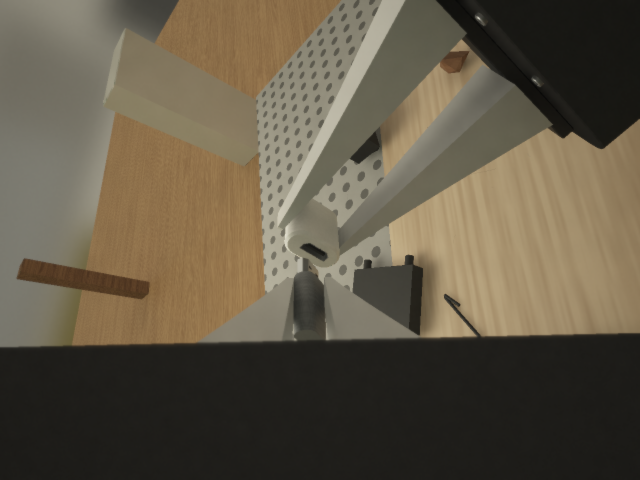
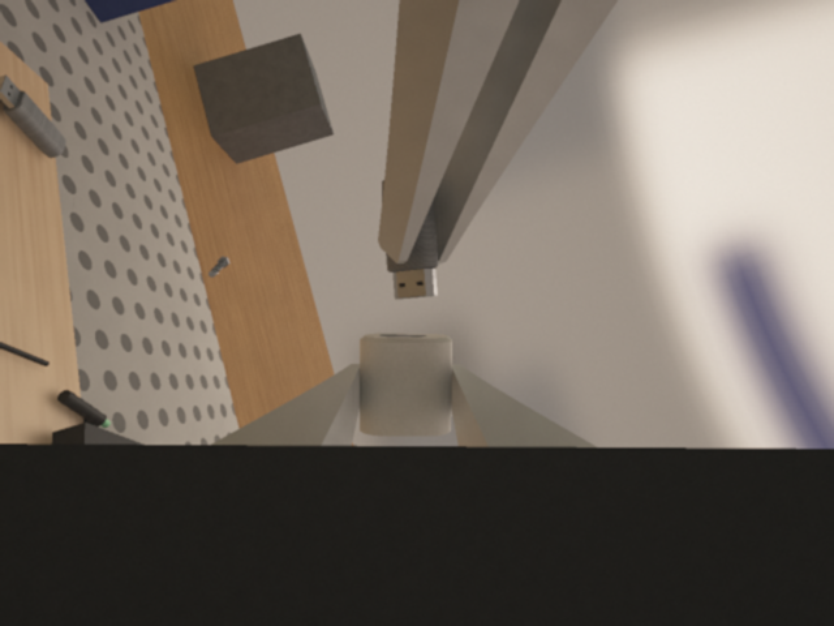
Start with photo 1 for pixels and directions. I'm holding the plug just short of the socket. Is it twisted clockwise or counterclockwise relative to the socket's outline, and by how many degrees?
Clockwise, 24 degrees.

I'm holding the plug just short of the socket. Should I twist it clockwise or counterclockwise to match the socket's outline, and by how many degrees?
Counterclockwise, 24 degrees.

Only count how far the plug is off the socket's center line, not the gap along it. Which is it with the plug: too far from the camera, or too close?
Too close to the camera, 2 mm.

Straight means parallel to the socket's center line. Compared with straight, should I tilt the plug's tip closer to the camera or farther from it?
Farther from the camera.

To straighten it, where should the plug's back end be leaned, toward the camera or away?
It should be leaned toward the camera.

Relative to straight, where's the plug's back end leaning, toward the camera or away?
It's leaning away from the camera.

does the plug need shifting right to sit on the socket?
yes

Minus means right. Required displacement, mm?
-3 mm
